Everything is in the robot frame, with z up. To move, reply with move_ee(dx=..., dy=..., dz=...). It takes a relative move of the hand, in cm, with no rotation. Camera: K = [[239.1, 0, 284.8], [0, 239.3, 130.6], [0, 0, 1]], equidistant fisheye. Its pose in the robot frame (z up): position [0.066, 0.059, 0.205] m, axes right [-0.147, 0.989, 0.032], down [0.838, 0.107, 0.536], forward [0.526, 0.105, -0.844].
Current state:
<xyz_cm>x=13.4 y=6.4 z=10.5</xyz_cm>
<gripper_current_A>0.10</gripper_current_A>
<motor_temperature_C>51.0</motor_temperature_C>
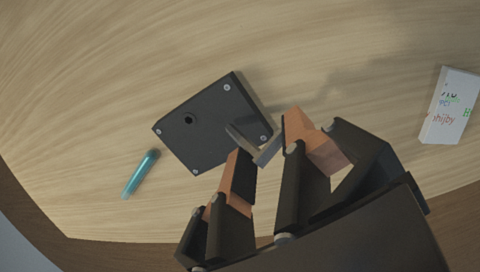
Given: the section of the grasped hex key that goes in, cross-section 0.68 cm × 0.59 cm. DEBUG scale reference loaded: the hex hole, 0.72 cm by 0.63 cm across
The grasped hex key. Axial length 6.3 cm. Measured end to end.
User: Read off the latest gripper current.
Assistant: 0.10 A
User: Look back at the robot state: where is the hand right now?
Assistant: x=13.4 y=6.4 z=10.5
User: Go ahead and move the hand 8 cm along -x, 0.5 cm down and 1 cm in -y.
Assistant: move_ee(dx=-8.0, dy=-1.0, dz=-0.5)
